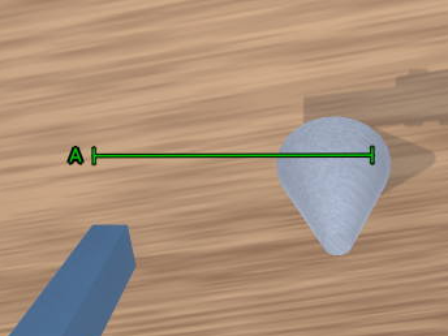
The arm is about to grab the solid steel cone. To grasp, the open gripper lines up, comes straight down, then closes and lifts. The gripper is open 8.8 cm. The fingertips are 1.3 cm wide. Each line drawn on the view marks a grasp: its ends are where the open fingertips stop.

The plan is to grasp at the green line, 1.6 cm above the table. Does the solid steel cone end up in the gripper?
No
